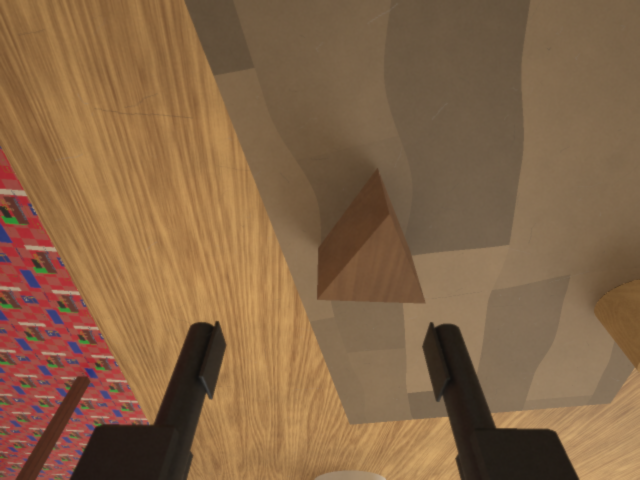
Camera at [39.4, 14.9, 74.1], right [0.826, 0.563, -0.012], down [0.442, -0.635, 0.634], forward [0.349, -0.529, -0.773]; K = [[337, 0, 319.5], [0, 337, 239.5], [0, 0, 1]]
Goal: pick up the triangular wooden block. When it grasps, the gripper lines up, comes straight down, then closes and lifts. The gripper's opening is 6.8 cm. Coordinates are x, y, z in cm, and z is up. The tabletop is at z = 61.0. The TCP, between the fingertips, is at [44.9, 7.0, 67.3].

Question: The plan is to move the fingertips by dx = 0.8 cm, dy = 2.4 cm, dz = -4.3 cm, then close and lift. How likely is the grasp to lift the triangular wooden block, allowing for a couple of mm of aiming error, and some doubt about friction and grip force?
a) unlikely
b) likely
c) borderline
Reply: c

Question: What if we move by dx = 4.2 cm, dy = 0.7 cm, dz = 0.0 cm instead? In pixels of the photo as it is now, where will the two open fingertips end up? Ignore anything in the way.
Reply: [335, 362] and [520, 363]

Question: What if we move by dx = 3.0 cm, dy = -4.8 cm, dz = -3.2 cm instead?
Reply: [253, 346] and [385, 347]

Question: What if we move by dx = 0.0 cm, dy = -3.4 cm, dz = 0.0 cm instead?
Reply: [186, 376] and [361, 377]

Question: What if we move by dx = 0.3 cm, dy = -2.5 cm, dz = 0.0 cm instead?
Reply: [203, 368] and [383, 369]

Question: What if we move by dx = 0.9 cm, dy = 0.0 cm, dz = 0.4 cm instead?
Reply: [245, 351] and [447, 353]

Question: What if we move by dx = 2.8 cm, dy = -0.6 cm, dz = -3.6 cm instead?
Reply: [292, 293] and [441, 294]

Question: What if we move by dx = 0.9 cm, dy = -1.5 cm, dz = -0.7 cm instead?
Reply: [232, 345] and [409, 346]
